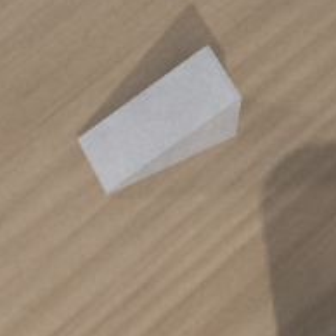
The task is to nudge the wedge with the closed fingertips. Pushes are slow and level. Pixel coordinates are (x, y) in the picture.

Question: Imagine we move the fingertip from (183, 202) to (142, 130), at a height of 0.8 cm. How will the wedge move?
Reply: It slides, and turns clockwise by about 30° (seen from above).
